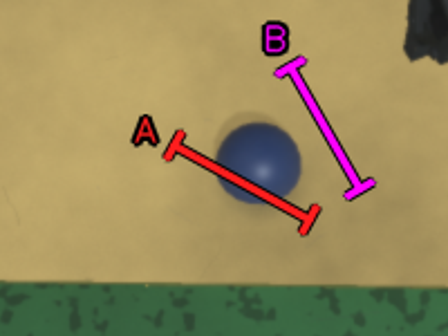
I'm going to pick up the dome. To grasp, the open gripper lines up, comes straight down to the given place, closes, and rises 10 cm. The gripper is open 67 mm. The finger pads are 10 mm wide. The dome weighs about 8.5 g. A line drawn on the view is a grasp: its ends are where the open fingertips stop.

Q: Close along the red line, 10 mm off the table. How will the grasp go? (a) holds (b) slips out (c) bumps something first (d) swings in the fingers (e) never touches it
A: b
